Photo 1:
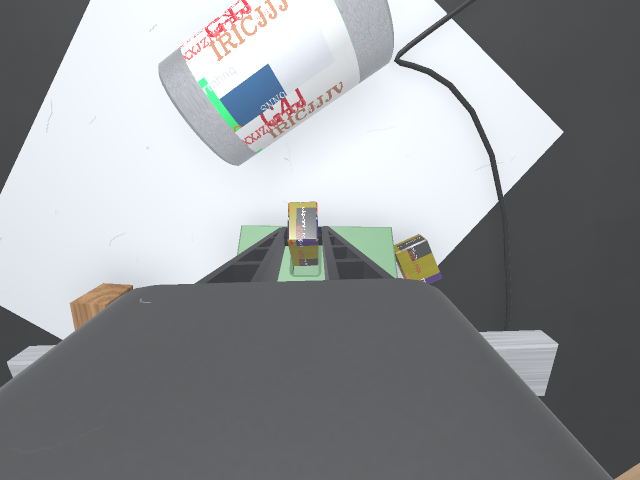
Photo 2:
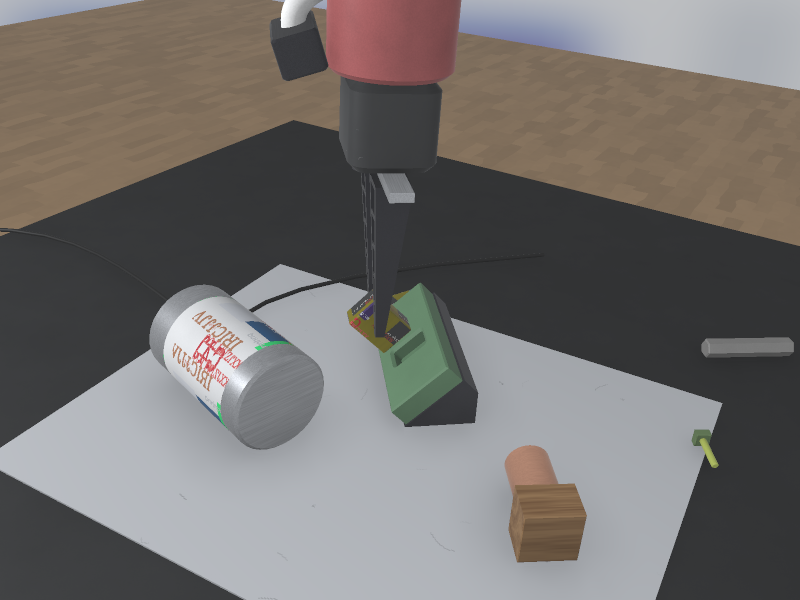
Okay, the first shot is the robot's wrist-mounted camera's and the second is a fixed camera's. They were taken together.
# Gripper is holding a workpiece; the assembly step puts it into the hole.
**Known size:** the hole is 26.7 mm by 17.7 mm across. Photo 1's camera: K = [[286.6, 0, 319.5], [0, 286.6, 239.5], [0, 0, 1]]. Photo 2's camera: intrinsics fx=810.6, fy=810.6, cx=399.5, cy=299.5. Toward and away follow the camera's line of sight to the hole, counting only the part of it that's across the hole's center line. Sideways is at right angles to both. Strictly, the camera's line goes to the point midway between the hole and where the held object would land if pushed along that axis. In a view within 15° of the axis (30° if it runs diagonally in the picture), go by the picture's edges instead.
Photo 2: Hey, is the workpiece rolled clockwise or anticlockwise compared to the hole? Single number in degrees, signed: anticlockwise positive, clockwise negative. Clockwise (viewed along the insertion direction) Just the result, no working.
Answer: 2
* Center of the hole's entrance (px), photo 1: (305, 256)
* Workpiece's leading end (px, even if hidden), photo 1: (305, 248)
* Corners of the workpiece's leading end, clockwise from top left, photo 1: (294, 232), (316, 232), (317, 264), (293, 265)
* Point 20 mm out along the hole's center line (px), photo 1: (305, 243)
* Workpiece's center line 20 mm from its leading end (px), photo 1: (303, 233)
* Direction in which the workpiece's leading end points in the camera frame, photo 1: [0.00, 0.47, 0.88]
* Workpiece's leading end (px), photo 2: (396, 336)
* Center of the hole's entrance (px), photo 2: (408, 347)
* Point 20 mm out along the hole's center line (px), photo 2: (389, 330)
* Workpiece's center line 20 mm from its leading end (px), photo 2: (376, 319)
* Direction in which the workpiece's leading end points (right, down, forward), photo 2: [0.66, 0.59, 0.47]
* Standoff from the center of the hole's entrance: 13.1 mm
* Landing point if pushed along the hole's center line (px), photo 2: (408, 347)
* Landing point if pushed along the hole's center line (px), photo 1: (305, 256)
